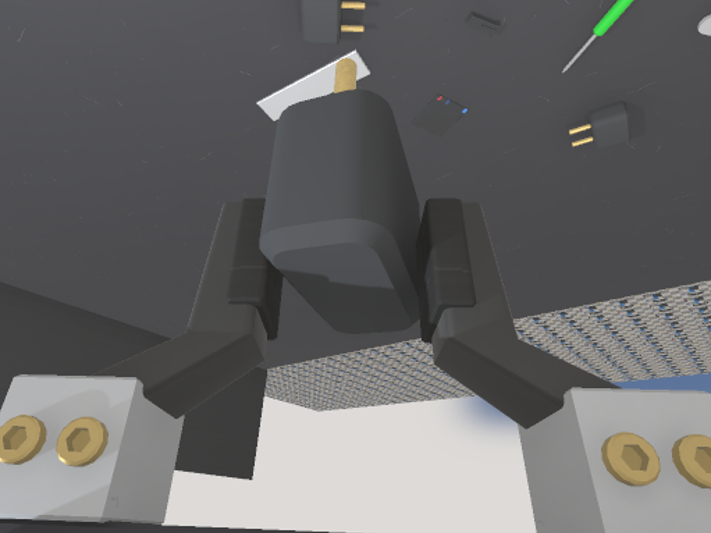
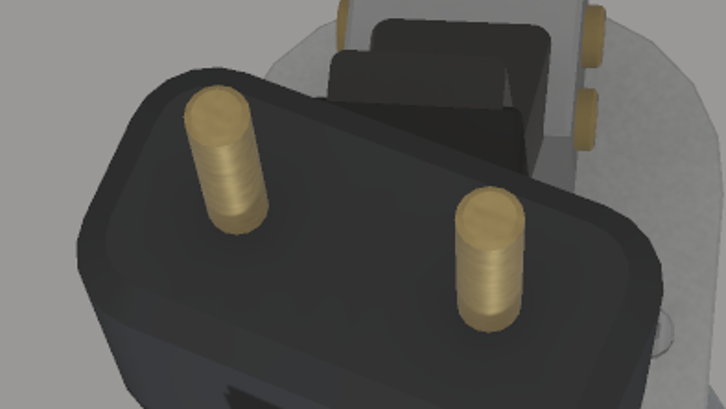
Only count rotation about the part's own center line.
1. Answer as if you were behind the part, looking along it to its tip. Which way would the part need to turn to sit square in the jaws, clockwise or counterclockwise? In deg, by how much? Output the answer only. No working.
clockwise, 17°

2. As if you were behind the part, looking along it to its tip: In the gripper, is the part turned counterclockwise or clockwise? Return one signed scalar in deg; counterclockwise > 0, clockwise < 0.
+17
